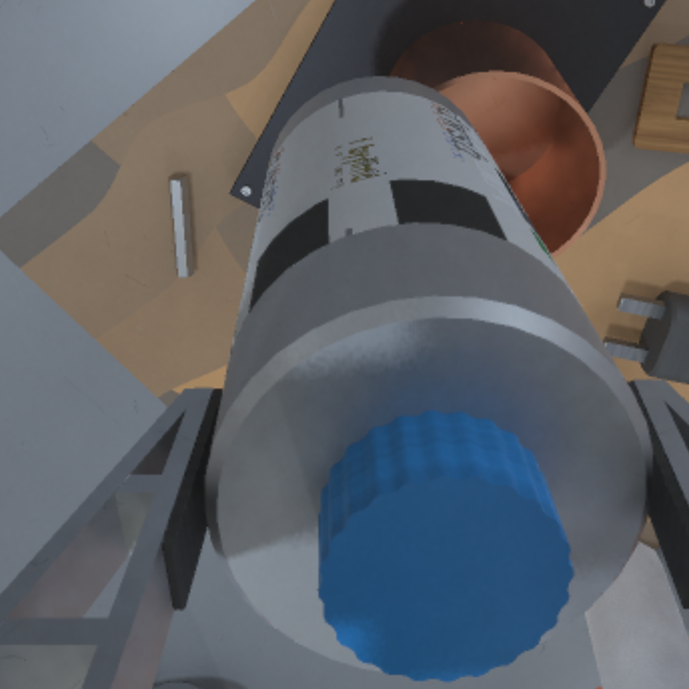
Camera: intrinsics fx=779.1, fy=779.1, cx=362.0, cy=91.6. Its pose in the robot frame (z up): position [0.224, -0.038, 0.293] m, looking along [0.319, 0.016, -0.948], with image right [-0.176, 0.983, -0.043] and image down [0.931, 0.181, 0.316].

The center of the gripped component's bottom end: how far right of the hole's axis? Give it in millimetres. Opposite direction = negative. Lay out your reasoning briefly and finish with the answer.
Leading end at (377, 180), hole at (491, 178)
Gap along the axis ≈ 11.5 mm
Pushed straight in, it lands at (378, 164)
Its miss has a component of 111.0 px left
Scale that way ≈ 3.27 px/mm
Offset = 111.0 / 3.27 = 33.9 mm
Answer: -33.9
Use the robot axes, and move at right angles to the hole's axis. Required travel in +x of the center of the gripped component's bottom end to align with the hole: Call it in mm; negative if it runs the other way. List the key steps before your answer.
Move right ≈ 34.0 mm, along [-0.30, 0.95, 0.00]
Move away from the camera ≈ 8.4 mm, along [0.95, 0.30, 0.00]
x: 34.0 × -0.3 + 8.4 × 0.95 = -2.2 mm
Answer: -2.2
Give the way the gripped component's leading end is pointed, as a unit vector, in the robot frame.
[0.07, -0.08, -0.99]
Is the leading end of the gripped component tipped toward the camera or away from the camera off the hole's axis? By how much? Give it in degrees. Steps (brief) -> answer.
If it were straight, the gripped component would be seen about 25° from end-on
It's seen about 22° from end-on
Its back end leans 25 - 22 = 3° toward the camera, so its leading end points away from the camera
Answer: 3° away
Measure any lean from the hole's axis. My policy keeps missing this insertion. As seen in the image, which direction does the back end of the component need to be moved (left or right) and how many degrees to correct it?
Left, 5 degrees
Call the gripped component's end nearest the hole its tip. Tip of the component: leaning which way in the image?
Left
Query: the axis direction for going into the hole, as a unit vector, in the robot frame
[0.00, 0.00, -1.00]
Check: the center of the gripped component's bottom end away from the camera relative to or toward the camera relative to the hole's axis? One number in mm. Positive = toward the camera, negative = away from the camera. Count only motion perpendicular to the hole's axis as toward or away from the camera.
8.4
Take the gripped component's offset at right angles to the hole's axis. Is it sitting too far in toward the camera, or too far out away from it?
Too far in toward the camera
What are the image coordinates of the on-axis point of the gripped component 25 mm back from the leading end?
(383, 216)
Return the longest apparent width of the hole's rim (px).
214
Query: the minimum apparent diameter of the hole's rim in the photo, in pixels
192
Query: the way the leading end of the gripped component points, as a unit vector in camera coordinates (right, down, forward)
[-0.04, -0.26, 0.96]
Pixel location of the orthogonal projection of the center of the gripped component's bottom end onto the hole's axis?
(496, 194)
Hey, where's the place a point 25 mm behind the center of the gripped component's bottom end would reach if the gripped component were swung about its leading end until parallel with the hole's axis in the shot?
(375, 221)
